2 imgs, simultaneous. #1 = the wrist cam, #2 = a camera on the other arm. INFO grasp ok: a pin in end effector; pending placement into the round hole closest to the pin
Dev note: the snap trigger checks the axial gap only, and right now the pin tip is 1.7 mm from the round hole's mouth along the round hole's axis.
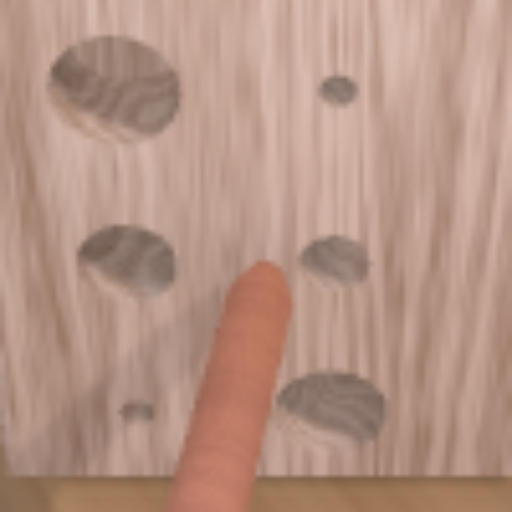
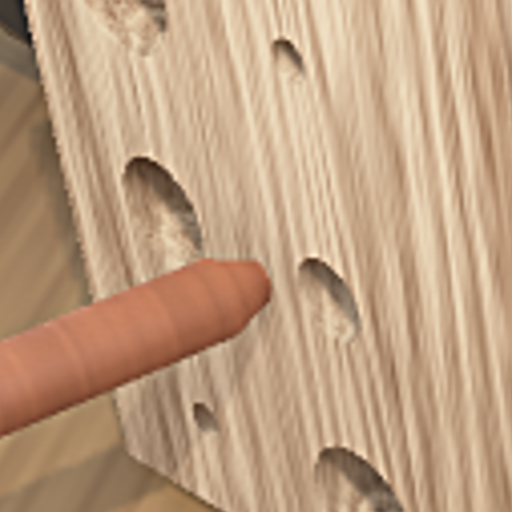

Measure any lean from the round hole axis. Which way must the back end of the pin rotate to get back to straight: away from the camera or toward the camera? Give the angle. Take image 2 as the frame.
Toward the camera, 8°
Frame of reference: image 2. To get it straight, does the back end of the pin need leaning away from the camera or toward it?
Toward the camera
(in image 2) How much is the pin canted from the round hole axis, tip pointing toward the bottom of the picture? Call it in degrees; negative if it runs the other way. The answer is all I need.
6
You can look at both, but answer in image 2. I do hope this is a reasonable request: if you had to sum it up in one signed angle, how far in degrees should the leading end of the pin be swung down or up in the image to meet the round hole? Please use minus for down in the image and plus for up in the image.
+6°
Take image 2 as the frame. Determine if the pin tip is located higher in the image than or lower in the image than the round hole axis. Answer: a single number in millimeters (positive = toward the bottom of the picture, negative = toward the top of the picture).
-5.2
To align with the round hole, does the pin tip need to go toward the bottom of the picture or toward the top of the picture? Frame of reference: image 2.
Down
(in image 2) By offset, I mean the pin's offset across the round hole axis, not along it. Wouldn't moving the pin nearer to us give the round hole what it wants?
Yes
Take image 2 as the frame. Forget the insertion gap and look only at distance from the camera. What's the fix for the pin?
Move it toward the camera.
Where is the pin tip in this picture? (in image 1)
[266, 274]
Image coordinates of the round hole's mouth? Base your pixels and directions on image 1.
[333, 264]
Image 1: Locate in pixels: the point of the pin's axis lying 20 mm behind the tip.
[238, 385]
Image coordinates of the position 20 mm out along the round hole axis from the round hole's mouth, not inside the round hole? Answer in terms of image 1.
[340, 375]
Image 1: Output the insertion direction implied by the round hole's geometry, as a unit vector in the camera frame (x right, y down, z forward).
[0.01, -0.50, 0.87]
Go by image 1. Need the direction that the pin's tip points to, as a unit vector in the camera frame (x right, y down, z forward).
[0.18, -0.50, 0.85]
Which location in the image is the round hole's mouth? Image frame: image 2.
[328, 300]
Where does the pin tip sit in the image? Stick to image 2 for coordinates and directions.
[261, 280]
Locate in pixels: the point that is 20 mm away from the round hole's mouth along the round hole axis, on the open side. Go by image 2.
[176, 386]
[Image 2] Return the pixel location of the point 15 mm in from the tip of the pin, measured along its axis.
[134, 333]
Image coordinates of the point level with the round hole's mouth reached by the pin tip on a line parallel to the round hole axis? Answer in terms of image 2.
[273, 273]
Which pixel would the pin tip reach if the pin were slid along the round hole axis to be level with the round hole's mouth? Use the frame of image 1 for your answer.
[266, 265]
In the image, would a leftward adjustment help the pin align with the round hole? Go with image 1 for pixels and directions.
No
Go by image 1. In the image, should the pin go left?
No
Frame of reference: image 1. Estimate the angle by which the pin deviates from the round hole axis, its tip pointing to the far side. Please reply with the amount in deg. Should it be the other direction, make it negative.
0
